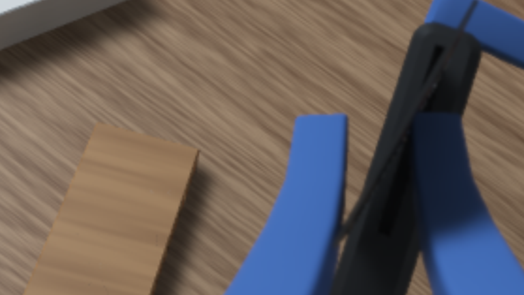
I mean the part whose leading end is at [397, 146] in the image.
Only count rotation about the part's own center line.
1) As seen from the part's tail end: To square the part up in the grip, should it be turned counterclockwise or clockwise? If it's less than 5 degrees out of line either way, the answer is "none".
Counterclockwise
